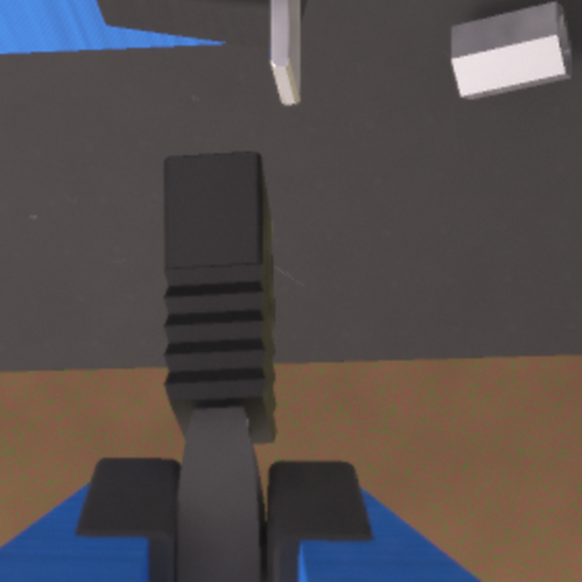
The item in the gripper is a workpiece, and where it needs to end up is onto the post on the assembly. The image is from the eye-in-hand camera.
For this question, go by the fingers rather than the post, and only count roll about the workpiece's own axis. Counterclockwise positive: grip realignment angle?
-6°
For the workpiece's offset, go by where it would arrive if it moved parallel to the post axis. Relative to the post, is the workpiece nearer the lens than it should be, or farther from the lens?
Nearer
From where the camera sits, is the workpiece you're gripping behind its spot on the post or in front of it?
In front
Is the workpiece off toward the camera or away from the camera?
toward the camera
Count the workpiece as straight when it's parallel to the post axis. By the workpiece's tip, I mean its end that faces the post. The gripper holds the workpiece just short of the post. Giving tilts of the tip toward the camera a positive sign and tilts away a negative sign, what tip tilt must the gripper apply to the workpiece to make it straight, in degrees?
-2°
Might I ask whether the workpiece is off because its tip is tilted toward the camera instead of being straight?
Yes
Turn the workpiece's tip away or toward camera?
away
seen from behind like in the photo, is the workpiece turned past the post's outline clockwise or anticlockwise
clockwise
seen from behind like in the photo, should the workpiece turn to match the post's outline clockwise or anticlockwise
anticlockwise
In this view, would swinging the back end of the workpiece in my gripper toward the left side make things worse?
No
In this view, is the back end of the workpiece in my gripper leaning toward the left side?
No
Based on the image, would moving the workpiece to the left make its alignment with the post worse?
Yes
